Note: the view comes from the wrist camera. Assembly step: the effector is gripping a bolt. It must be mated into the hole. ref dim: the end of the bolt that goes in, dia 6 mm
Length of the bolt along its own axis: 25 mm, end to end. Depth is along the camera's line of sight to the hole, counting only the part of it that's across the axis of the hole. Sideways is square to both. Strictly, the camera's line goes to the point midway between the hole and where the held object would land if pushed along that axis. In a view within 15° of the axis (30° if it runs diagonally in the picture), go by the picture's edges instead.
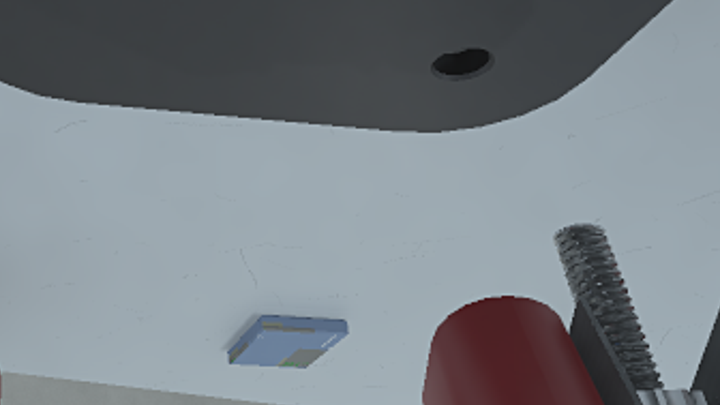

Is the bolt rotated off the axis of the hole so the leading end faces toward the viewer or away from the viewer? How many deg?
2° away

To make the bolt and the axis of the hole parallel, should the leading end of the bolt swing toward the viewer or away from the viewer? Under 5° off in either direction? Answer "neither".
neither

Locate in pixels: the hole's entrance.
x=462, y=64

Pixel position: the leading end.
x=578, y=233

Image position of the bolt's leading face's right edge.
x=604, y=228

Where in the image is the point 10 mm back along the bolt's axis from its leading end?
x=609, y=321

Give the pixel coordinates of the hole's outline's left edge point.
x=435, y=70

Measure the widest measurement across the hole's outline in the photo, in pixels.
56

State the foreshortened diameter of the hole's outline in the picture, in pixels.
27

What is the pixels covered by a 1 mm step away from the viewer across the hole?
3.7

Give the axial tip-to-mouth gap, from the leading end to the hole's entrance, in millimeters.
24.5

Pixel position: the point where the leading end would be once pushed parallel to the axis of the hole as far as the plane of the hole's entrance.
x=518, y=55
